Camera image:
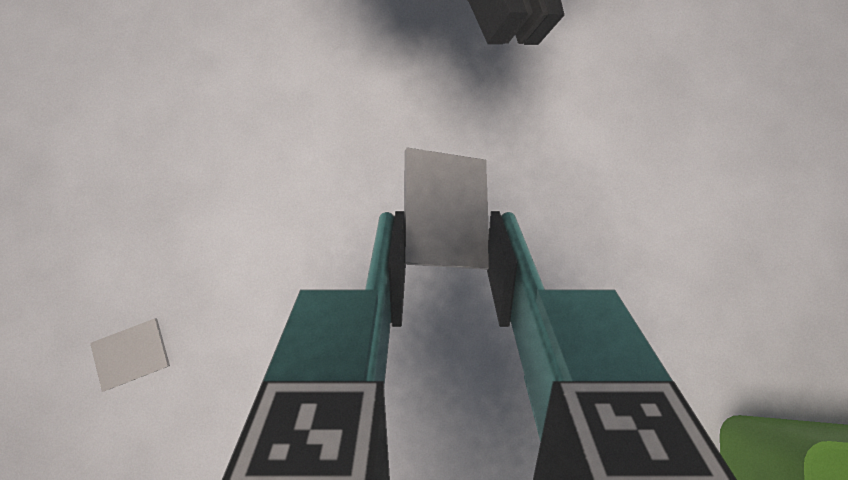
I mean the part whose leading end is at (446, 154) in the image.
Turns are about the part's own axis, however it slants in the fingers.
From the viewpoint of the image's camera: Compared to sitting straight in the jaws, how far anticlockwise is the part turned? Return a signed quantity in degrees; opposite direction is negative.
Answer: -19.5

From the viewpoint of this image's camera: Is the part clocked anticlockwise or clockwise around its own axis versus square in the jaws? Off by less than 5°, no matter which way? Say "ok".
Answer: Clockwise
